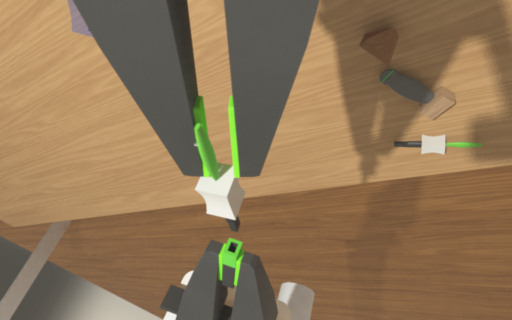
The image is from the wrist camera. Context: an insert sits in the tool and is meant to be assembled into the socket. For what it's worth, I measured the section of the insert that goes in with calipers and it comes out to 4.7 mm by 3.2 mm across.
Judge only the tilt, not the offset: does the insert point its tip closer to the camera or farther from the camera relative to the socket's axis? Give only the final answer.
Farther

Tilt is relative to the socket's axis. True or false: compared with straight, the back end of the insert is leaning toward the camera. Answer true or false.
true

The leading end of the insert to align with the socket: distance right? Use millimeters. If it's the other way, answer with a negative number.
-1

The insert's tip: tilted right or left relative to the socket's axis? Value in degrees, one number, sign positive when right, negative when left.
11

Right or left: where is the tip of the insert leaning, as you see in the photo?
right

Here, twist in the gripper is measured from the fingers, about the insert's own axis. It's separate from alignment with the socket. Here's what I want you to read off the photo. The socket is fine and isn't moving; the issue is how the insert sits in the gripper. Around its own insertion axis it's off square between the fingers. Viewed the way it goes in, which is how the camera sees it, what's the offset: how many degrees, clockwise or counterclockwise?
15 degrees clockwise

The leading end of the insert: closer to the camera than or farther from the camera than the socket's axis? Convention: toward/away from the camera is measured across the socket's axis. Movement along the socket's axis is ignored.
Farther

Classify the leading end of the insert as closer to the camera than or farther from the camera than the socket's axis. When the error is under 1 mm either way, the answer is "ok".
Farther

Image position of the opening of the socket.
[232, 247]

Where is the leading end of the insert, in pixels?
[235, 227]

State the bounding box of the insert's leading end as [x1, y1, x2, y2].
[231, 222, 240, 232]

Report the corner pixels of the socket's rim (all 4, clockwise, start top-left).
[231, 241], [238, 244], [234, 253], [227, 250]

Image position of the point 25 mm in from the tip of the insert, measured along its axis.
[226, 202]

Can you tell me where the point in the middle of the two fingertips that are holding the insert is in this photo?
[223, 171]

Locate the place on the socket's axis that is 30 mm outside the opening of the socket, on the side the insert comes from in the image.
[235, 216]

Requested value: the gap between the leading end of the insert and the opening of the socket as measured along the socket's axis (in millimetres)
15

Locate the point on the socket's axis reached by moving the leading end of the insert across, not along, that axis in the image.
[234, 232]

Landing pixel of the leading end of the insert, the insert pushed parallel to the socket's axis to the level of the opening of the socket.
[234, 241]
